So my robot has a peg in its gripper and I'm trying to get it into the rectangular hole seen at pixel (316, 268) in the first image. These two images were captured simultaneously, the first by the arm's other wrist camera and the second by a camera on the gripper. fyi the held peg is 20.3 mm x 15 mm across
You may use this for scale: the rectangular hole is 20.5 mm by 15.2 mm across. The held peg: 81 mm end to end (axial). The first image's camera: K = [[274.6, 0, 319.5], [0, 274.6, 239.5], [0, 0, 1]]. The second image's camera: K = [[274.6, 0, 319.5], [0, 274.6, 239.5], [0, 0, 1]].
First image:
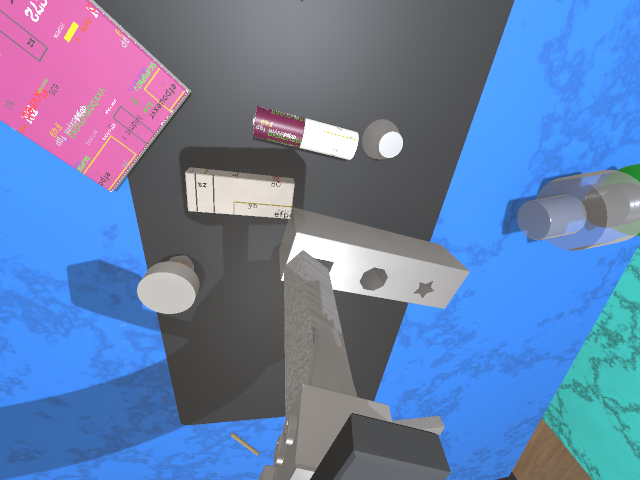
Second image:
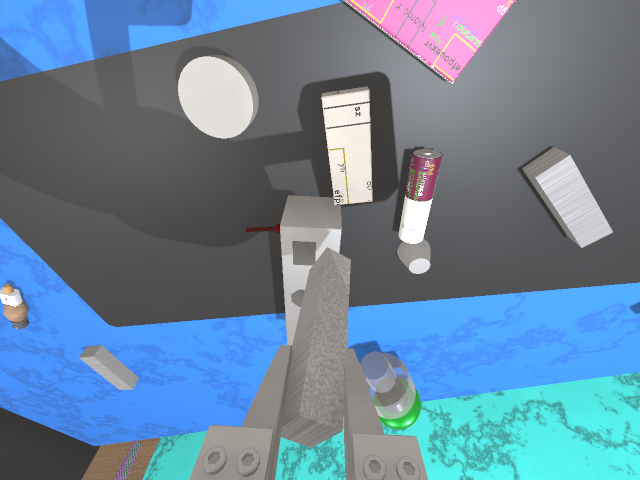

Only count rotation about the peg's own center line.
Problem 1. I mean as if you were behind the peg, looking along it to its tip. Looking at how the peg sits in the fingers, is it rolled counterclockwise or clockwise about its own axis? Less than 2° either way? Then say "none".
Clockwise
